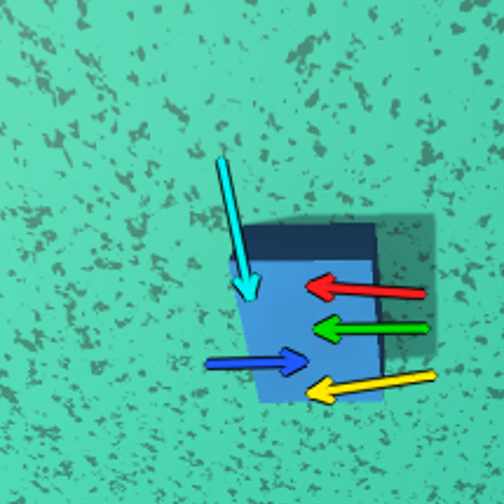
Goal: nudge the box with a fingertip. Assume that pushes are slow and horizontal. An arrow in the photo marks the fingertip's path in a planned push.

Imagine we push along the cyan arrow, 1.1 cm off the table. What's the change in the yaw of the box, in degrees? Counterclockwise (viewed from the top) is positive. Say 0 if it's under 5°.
28

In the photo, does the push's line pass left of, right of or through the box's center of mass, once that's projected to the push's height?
Left of it

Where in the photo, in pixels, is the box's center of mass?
(315, 316)

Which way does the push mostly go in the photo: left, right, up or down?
down

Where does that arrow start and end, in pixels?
From (221, 161) to (249, 297)
